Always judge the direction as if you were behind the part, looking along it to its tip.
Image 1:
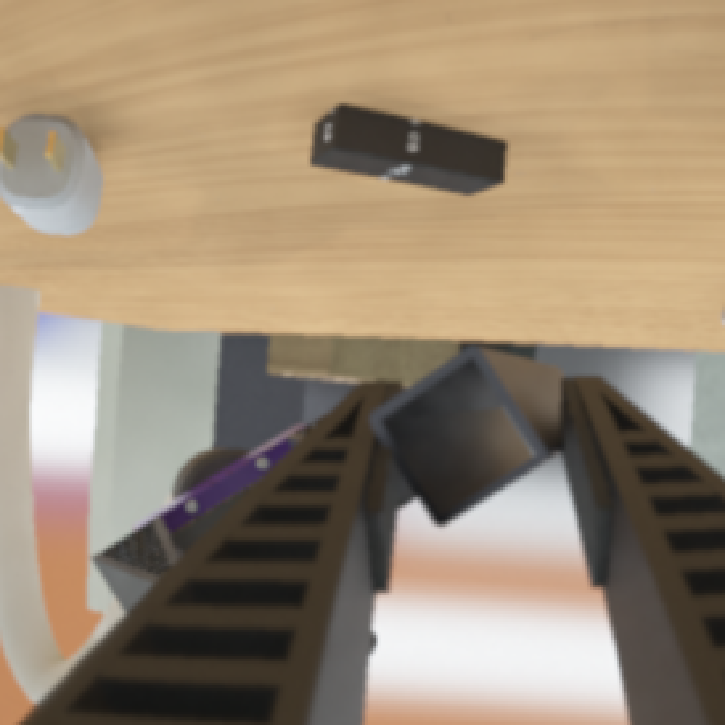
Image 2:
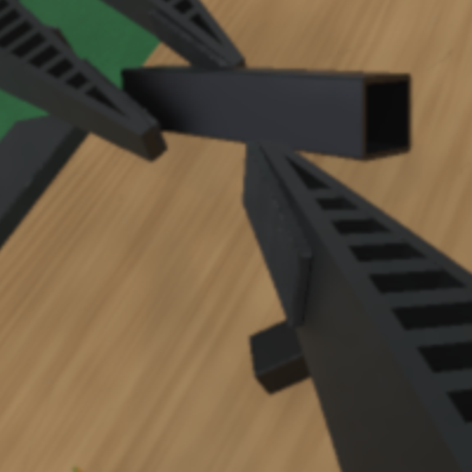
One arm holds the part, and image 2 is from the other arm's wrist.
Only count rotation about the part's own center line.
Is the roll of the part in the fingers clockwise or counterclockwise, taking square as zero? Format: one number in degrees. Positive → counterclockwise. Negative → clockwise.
32
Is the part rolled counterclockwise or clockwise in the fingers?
counterclockwise
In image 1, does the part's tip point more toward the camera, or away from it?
away
